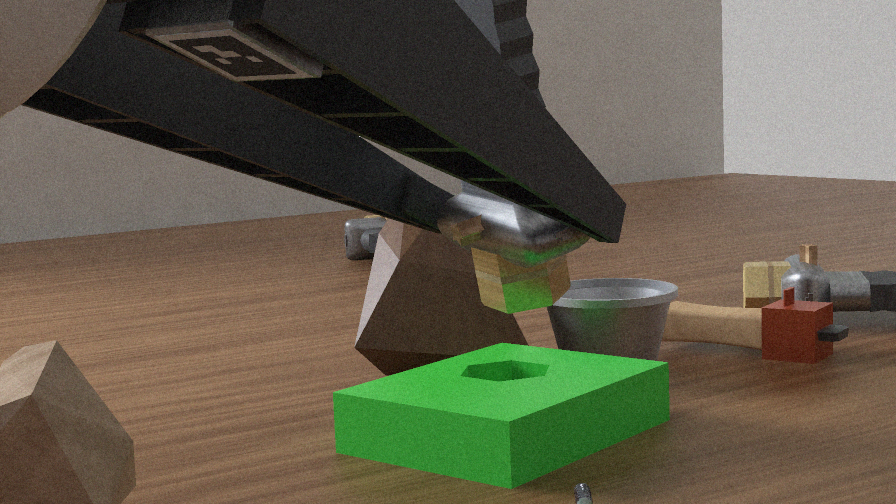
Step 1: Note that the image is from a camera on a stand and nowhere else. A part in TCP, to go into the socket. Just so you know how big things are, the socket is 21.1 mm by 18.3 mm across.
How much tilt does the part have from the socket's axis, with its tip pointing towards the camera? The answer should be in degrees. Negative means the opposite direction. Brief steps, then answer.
If it were straight, the part would be seen about 81° from end-on
It's seen about 70° from end-on
Its top leans 81 - 70 = 11° closer to the camera, so its tip points farther from the camera
Final answer: -11
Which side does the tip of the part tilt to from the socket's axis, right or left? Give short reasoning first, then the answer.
Tip at [526, 297]
50 mm back along its center line: [485, 70]
If it were straight, that would be at [518, 63]
The difference has a component of 33.2 px left
At about 4.81 px/mm, that's 33.2 / 4.81 = 6.9 mm
Its top leans asin(6.9 / 50) = 8° that way, so its tip points right
Final answer: right
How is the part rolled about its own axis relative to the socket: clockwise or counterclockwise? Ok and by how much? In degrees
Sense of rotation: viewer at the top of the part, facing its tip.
19 degrees clockwise
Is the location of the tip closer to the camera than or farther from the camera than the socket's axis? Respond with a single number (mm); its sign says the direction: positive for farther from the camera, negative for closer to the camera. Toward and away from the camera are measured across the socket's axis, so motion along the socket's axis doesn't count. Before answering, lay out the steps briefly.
Tip at [526, 297], socket at [505, 370]
Gap along the axis ≈ 16.2 mm
Pushed straight in, it lands at [529, 370]
Its miss has a component of 0.7 px closer to the camera
Scale that way ≈ 1.01 px/mm
Offset = 0.7 / 1.01 = 0.7 mm
Final answer: -0.7
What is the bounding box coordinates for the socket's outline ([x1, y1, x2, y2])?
[461, 360, 548, 380]
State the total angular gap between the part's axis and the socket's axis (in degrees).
13
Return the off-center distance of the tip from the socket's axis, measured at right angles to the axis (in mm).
5.2
